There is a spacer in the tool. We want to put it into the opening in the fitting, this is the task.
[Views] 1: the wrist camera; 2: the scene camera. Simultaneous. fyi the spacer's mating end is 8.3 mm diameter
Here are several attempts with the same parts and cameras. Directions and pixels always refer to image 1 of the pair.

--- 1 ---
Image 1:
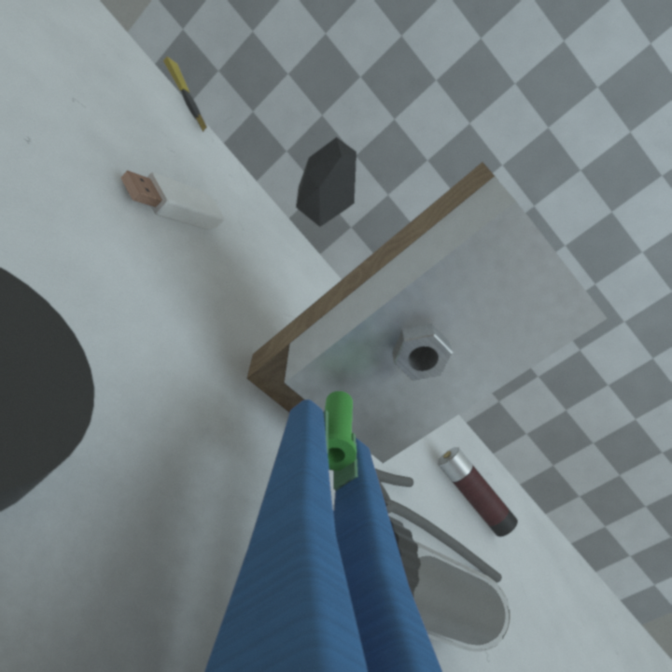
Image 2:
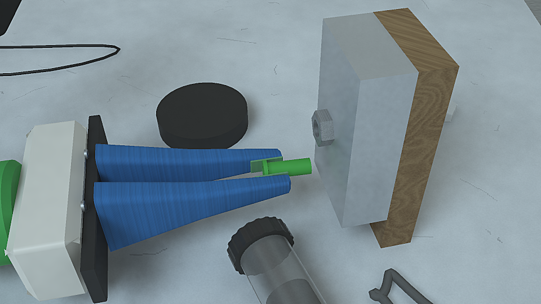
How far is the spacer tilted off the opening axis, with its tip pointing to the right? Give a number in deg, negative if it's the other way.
2
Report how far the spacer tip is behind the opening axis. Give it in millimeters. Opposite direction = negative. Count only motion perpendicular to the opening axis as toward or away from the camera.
12.5
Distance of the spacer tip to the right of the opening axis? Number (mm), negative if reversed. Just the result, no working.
-26.1
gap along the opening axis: 0.4 mm

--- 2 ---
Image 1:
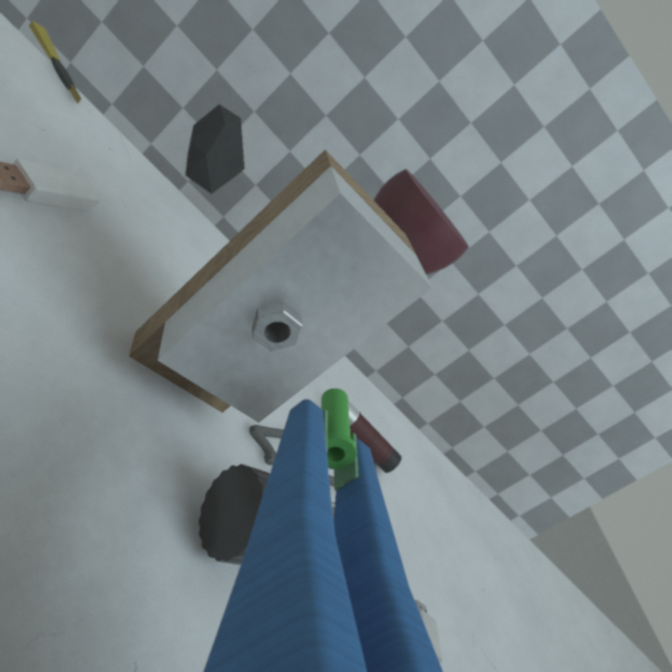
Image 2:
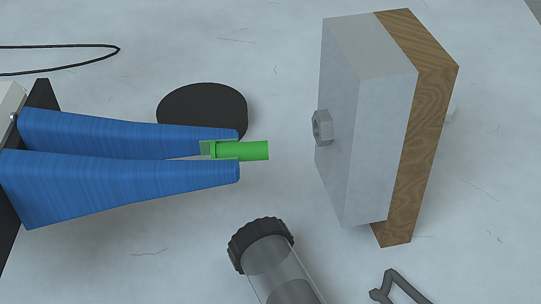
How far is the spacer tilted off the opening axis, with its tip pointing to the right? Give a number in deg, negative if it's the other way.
7
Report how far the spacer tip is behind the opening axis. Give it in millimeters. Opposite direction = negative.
8.5
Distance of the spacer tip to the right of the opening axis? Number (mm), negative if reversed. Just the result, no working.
15.1
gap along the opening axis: 26.1 mm

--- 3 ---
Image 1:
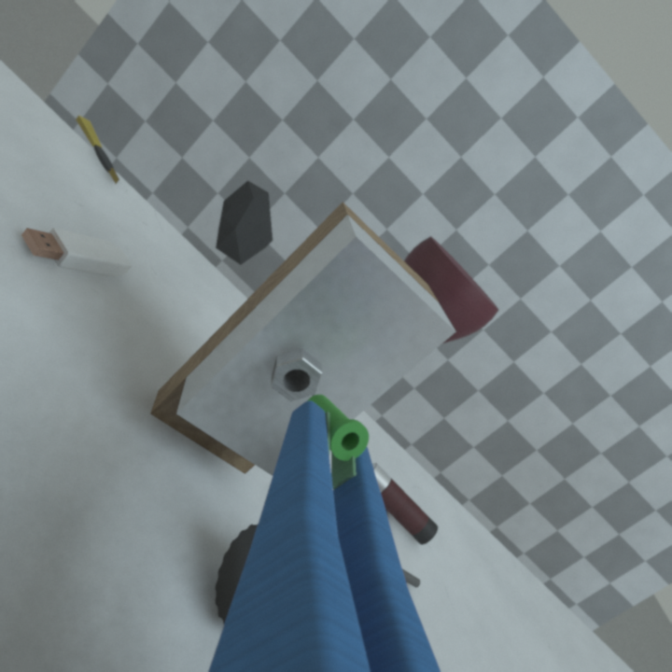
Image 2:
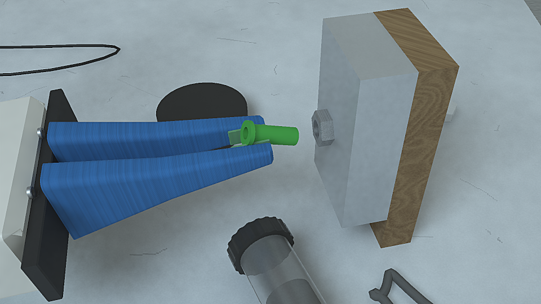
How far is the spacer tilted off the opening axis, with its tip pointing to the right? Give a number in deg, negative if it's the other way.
-19
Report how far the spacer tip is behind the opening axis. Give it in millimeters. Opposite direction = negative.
2.3
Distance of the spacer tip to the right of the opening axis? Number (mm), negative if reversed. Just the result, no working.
5.7
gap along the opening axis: 11.9 mm

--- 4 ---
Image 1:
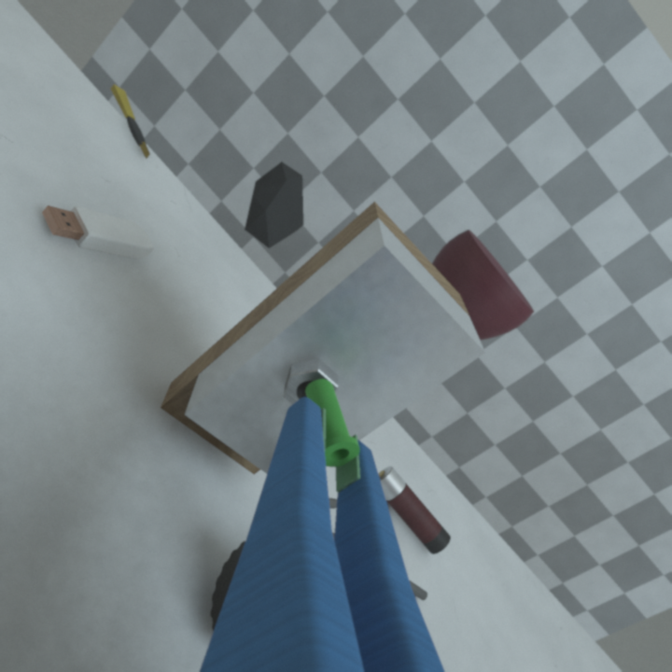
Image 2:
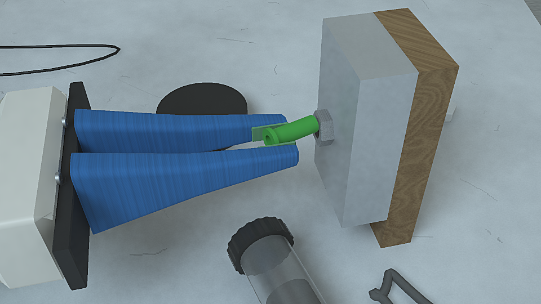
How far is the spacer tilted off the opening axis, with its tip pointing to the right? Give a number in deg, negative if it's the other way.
-15
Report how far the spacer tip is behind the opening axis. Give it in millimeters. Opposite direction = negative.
-2.6
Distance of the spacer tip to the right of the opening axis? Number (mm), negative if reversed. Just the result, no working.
2.5
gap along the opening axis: 1.5 mm

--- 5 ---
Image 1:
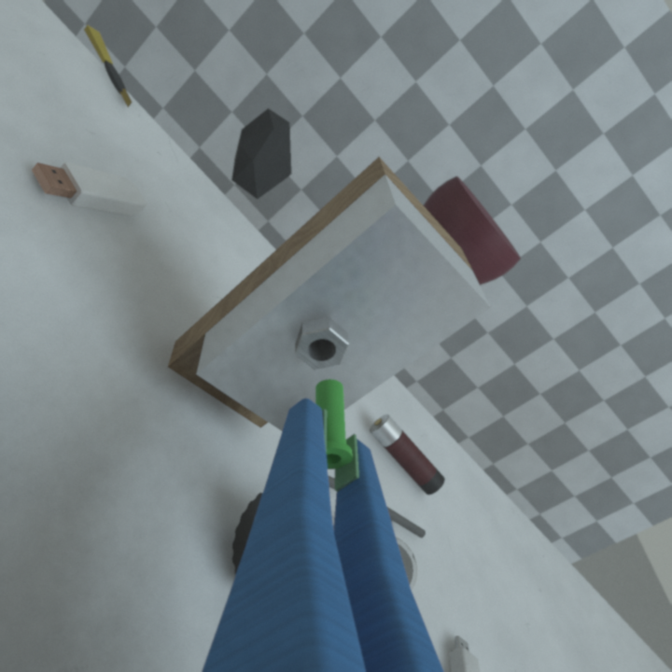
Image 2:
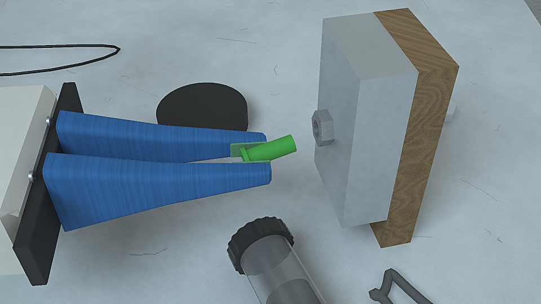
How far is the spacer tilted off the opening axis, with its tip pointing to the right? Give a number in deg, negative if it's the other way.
2
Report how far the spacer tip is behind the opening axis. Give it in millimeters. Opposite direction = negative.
4.8
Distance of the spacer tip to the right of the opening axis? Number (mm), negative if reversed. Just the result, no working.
1.6
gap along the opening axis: 12.1 mm
